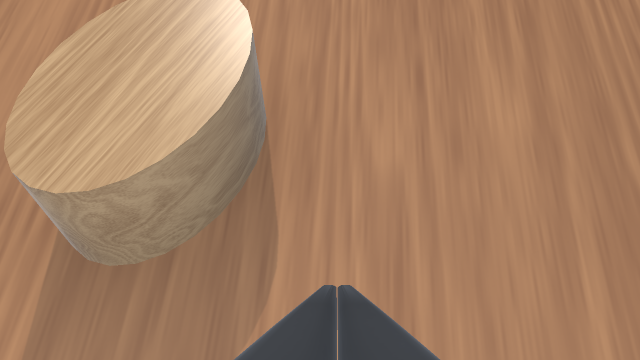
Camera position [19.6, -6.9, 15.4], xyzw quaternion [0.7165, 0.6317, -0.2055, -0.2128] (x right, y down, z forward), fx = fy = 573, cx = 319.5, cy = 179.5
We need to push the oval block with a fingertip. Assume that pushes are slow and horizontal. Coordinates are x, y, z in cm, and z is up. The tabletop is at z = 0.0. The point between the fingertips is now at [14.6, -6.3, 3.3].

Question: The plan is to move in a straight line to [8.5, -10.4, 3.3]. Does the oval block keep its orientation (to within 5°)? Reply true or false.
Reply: true

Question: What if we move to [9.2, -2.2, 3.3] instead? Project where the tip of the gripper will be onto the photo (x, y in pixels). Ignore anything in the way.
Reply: [454, 101]

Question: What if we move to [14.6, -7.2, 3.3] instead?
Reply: [296, 302]

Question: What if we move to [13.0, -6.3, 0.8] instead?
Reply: [329, 281]

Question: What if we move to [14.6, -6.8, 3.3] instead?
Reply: [314, 300]

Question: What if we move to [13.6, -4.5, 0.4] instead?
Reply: [397, 296]
